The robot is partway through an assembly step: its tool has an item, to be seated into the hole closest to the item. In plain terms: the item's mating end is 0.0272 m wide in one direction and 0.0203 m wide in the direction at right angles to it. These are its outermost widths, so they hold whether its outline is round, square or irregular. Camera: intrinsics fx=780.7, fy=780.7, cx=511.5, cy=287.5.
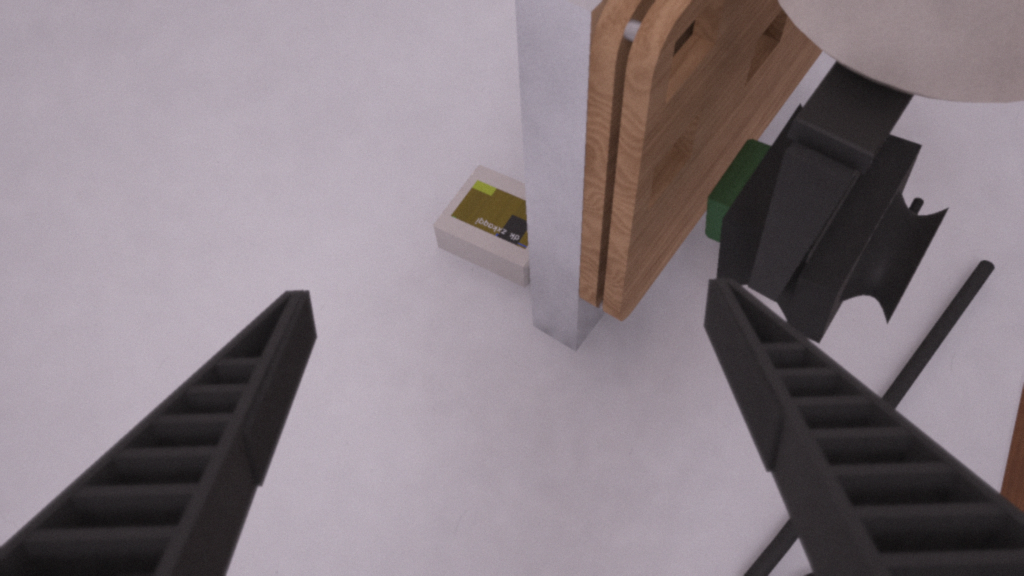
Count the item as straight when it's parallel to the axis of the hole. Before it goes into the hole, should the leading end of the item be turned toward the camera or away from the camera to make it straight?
toward
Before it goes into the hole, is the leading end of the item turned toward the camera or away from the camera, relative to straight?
away
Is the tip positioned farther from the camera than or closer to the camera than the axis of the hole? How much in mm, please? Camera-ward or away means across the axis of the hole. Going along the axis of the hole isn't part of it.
9 mm farther
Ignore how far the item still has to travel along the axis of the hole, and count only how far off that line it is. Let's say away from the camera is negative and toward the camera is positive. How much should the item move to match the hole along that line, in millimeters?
+9 mm
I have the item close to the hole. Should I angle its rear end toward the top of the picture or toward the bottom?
Bottom
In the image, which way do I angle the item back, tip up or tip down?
Tip up
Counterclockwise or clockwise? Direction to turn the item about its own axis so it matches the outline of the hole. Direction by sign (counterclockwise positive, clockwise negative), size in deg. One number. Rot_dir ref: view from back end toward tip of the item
-4
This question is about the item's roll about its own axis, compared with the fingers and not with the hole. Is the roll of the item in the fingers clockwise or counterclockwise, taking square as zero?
Counterclockwise
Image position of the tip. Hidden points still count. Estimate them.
[725, 187]
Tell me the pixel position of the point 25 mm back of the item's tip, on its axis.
[800, 217]
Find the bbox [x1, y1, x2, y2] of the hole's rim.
[647, 111, 700, 212]
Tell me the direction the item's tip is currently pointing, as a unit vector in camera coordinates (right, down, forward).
[-0.80, -0.42, 0.42]
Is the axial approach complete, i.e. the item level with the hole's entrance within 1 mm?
No
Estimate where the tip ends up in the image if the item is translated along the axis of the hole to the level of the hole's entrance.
[680, 165]
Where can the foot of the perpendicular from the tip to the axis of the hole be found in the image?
[720, 185]
